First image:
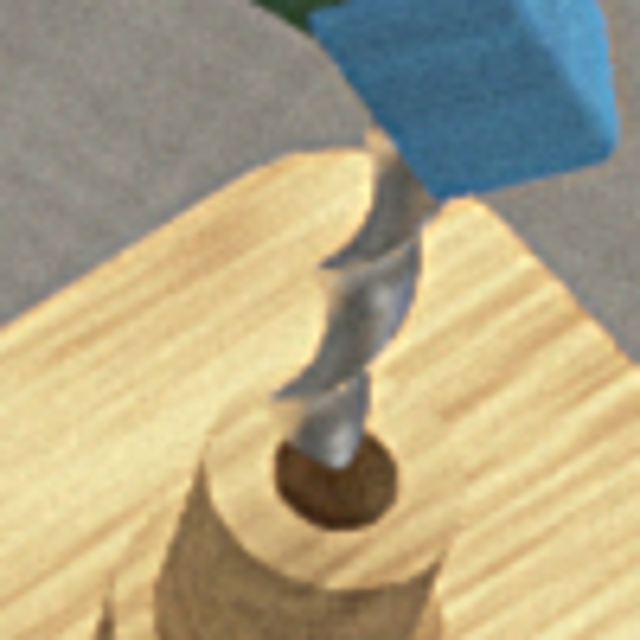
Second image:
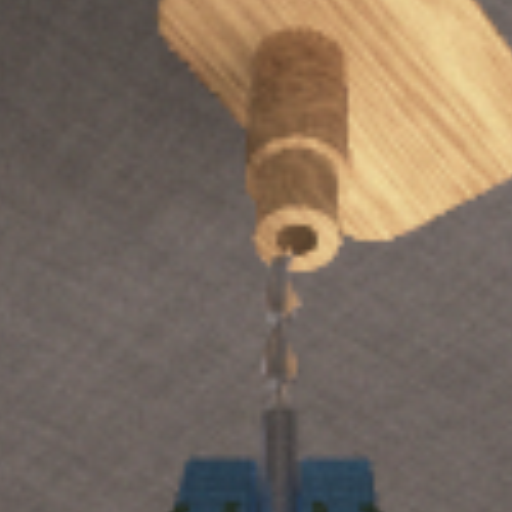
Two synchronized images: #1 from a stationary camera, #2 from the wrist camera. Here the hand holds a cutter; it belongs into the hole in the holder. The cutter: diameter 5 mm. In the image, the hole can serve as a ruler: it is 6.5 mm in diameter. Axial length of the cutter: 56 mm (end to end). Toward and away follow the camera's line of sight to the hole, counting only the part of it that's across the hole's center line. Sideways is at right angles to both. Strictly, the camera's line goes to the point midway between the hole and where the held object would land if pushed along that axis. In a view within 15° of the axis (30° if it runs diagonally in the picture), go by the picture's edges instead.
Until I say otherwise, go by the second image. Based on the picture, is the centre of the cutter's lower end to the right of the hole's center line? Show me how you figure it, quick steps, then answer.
Leading end at (282, 259), hole at (297, 240)
Gap along the axis ≈ 7.9 mm
Pushed straight in, it lands at (282, 224)
Its miss has a component of 14.3 px to the left
Scale that way ≈ 6.58 px/mm
Offset = 14.3 / 6.58 = 2.2 mm
So: no
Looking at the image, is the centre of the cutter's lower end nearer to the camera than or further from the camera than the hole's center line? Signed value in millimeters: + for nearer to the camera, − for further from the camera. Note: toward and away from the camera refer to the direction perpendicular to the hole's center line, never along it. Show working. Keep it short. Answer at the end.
The second image: leading end at (282, 259), hole at (297, 240)
The first image: leading end at (309, 431), hole at (335, 475)
Let g be the gap along the axis, d the offset away from the second image's camera, and s the offset to the right in the second image
s ≈ -2.2 mm
In the second image it looks 2.9 mm out along the axis: 0.65 g + 0.76 d + 0.01 s = 2.9
In the first image it looks -2.0 mm across the axis (right is positive): 0.92 d - 0.38 s = -2.0
Solving: g = 8.1 mm, d = -3.1 mm
So: 3.1
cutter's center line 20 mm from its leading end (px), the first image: (387, 222)
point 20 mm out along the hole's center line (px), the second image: (296, 332)
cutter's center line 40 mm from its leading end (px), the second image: (278, 473)
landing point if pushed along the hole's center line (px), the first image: (278, 510)
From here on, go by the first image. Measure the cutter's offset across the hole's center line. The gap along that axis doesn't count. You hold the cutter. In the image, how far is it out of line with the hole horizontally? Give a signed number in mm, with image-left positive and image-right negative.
+2.0 mm
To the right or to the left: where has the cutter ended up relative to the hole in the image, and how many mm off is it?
To the left, 2.0 mm
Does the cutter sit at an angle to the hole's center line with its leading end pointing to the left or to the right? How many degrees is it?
0°
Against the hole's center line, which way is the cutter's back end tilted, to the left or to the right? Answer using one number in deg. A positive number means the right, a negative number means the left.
0
